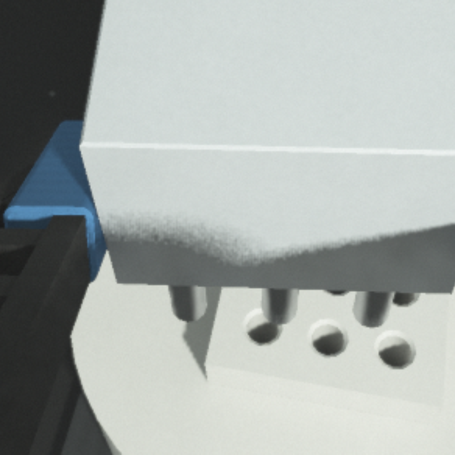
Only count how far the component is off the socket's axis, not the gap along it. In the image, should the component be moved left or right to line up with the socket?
Right
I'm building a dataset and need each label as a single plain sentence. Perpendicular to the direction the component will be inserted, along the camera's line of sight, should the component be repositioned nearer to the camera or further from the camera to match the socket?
It should be repositioned further from the camera.
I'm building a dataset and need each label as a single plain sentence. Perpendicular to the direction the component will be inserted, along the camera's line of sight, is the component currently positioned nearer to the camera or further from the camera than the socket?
It is positioned nearer to the camera.
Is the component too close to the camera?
Yes.
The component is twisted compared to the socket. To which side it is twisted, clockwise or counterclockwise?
Counterclockwise
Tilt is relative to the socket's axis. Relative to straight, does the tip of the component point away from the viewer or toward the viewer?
away
